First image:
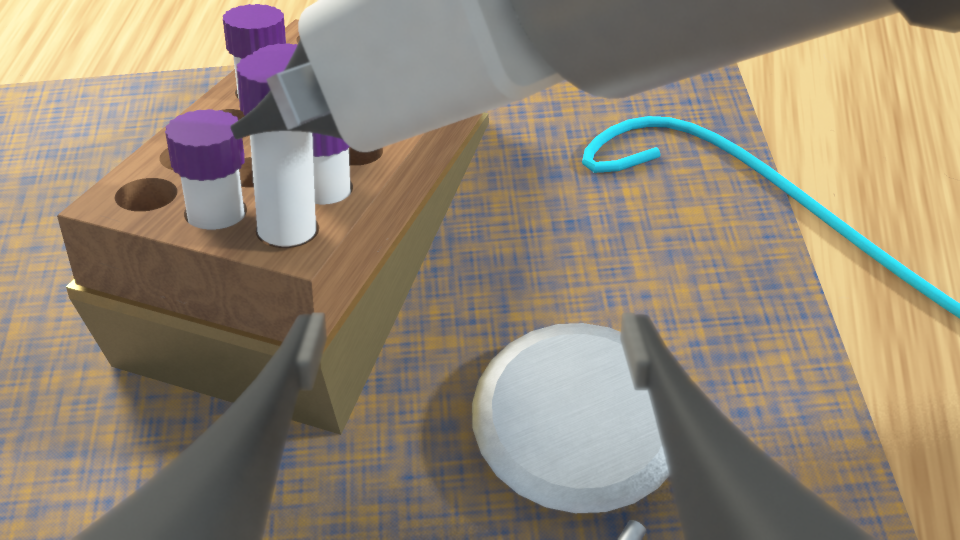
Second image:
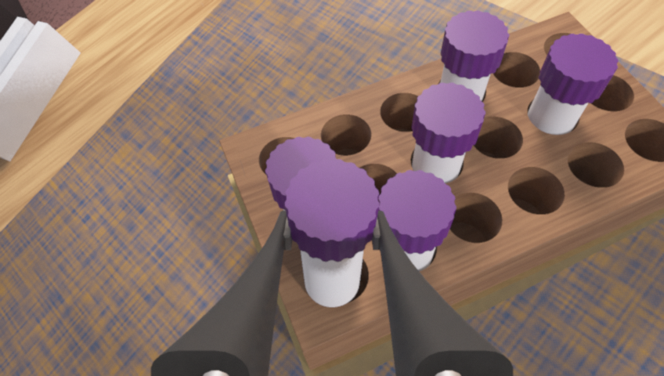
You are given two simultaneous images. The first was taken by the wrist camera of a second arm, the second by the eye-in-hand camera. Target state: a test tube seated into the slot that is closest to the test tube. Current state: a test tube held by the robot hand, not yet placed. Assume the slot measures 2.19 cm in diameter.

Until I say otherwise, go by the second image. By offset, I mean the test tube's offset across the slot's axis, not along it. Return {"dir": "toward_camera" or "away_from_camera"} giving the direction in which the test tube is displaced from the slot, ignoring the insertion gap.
{"dir": "toward_camera"}

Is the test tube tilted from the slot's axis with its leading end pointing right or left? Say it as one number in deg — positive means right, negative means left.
-2.6

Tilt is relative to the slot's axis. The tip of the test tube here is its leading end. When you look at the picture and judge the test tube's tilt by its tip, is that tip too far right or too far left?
The tip is too far left.

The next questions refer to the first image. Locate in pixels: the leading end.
(286,231)

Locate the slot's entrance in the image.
(287,229)

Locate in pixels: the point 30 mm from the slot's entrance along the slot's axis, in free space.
(280,155)

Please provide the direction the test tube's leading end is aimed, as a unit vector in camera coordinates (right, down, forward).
[-0.06, 0.81, 0.59]

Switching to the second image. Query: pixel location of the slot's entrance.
(339,275)

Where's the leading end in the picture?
(332,281)

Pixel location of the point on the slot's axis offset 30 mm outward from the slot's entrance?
(336,241)

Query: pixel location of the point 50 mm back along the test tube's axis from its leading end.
(332,218)

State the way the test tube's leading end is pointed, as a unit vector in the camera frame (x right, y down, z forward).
[0.00, 0.51, 0.86]

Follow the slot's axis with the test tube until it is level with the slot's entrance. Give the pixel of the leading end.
(332,283)

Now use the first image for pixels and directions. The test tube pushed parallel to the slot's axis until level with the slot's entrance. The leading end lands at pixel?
(287,235)

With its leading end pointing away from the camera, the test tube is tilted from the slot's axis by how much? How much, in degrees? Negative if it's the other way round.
-2.1
